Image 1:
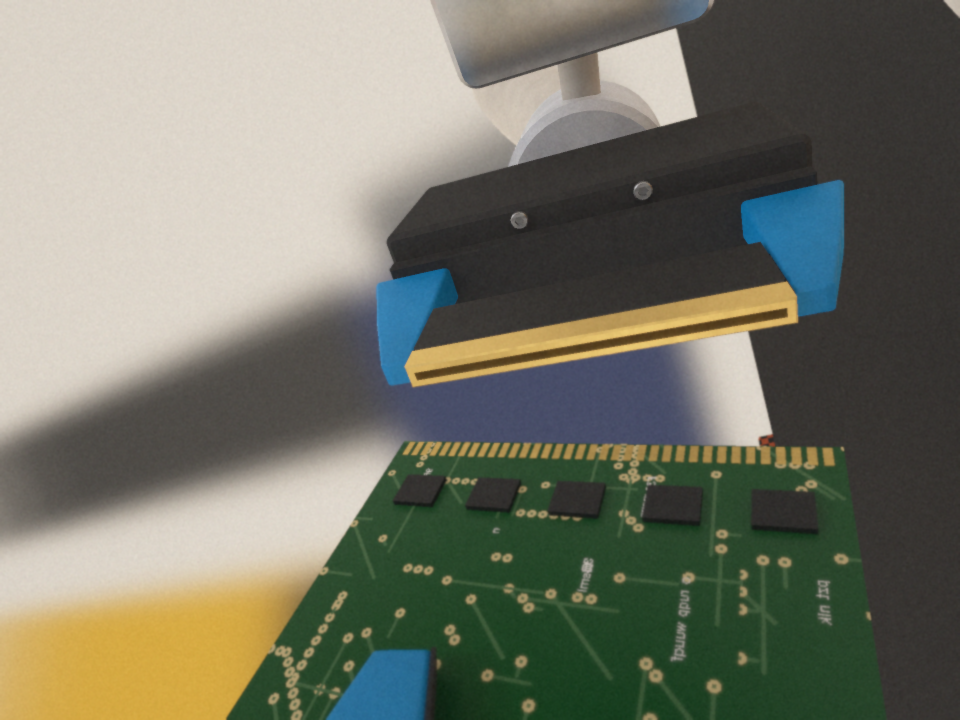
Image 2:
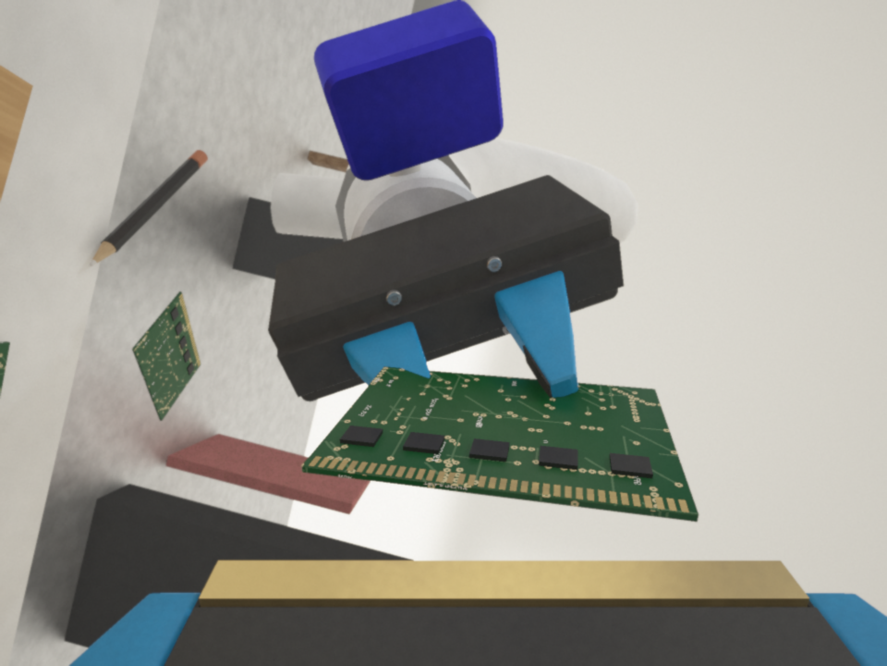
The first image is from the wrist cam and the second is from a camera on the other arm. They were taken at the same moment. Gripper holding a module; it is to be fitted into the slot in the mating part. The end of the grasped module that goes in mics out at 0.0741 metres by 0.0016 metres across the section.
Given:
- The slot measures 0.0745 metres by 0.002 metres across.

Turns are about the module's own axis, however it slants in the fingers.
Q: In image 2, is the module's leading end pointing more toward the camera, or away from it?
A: toward

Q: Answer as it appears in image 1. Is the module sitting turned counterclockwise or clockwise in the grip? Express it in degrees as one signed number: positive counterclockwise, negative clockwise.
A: 18.1

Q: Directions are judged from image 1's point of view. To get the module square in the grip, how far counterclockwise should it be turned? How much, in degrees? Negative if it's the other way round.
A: -18.1
